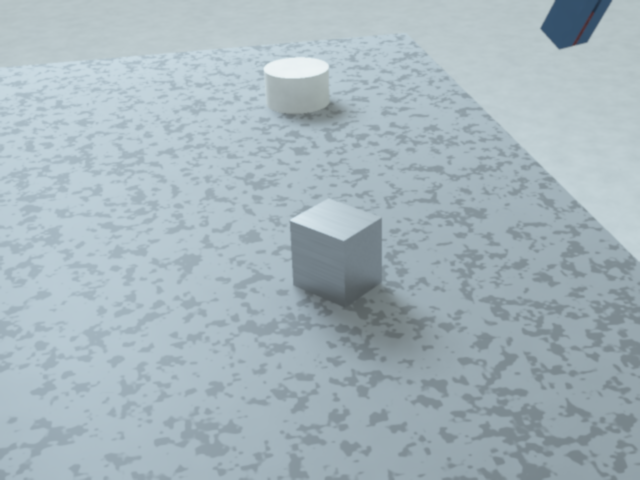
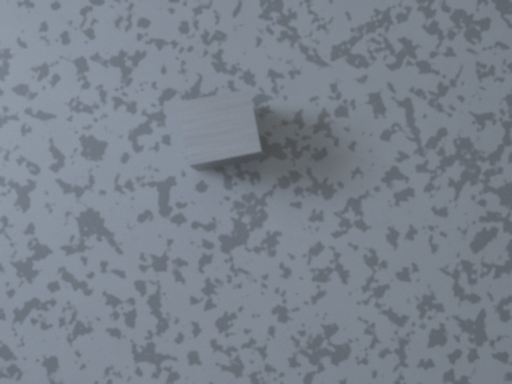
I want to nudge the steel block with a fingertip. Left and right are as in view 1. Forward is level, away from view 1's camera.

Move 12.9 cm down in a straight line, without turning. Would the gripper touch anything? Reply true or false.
false
